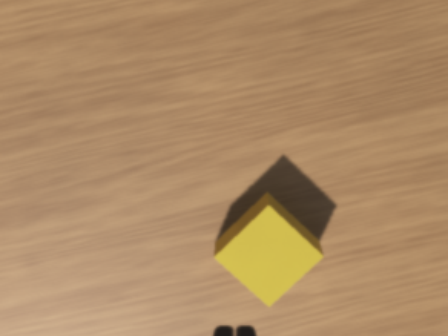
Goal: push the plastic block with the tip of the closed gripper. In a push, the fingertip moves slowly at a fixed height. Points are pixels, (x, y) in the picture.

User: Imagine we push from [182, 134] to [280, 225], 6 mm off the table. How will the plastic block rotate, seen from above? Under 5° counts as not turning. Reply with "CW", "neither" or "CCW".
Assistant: CW
